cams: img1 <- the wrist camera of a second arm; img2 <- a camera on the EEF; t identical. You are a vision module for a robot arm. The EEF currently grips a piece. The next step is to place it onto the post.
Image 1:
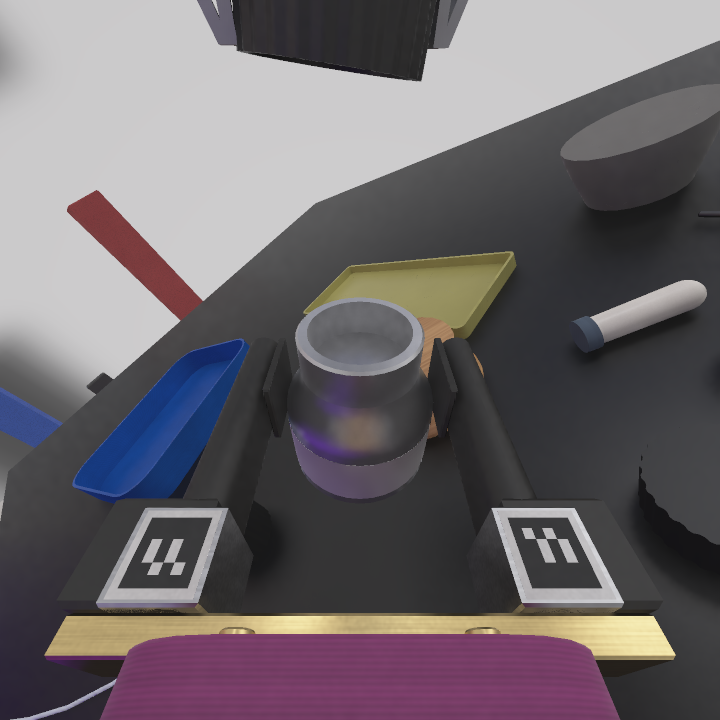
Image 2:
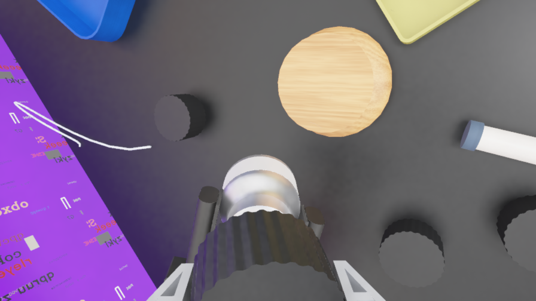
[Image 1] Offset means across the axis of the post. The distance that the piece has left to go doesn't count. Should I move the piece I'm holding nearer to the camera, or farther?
I should move it nearer.
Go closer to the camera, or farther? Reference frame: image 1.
Closer.
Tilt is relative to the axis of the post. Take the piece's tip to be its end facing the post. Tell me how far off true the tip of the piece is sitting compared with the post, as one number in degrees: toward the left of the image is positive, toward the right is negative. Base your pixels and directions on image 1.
7°
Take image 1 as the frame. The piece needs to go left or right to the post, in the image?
Right
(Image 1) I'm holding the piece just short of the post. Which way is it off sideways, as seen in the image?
Left.
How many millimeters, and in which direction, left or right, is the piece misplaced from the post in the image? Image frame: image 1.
6.0 mm, left
